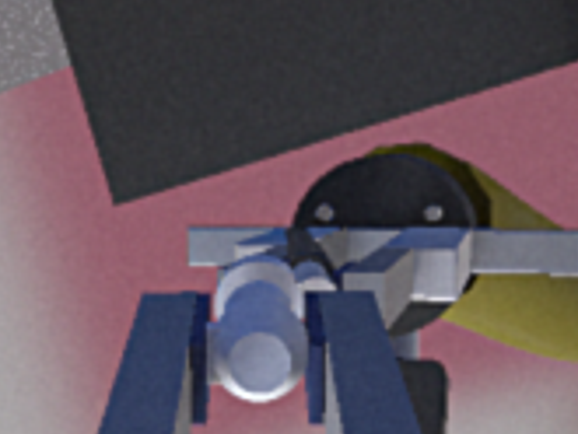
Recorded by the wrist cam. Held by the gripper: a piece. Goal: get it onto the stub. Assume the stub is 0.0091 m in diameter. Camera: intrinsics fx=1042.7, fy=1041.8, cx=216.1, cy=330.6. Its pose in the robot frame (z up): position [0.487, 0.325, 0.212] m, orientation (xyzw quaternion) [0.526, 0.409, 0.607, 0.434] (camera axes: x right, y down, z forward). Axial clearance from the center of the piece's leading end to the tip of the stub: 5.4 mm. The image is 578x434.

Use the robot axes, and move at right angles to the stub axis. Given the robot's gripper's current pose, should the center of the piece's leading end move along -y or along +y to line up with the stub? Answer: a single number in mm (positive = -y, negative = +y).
-10.6
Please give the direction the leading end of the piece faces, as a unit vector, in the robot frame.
[0.99, 0.13, -0.04]
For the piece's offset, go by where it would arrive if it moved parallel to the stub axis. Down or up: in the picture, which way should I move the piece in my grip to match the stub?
down
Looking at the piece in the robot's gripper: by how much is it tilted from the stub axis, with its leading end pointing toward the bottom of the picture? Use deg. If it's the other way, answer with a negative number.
0
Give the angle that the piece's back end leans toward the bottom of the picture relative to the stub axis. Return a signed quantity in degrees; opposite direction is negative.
0
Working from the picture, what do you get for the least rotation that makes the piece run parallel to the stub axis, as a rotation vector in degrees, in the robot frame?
[0, 0, 0]
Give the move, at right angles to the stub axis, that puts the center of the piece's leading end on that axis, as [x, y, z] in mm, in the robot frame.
[-1.1, 10.6, 5.0]
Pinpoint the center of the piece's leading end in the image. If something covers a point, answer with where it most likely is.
(258, 295)
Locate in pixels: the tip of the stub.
(316, 300)
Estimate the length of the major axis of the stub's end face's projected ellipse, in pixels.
45 px
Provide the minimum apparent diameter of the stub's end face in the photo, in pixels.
44 px
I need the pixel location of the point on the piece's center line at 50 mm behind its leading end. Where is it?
(259, 342)
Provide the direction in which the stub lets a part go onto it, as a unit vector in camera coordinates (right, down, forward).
[0.04, -0.17, 0.98]
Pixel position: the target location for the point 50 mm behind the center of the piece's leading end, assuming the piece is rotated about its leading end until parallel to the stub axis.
(259, 342)
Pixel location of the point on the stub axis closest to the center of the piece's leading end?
(317, 304)
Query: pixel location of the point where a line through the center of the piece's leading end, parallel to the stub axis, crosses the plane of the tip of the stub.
(258, 291)
